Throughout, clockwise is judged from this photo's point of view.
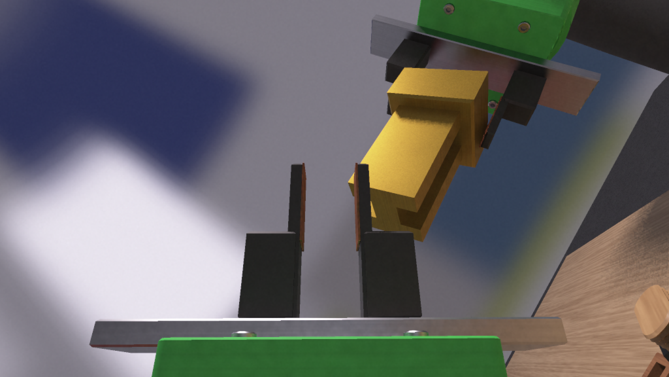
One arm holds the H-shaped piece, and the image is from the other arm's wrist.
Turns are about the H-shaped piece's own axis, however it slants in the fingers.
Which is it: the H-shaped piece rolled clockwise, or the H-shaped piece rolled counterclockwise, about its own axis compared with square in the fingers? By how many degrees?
16° counterclockwise

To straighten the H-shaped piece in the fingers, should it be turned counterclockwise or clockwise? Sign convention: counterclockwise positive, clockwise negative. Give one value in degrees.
-16

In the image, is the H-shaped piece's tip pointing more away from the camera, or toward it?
Toward
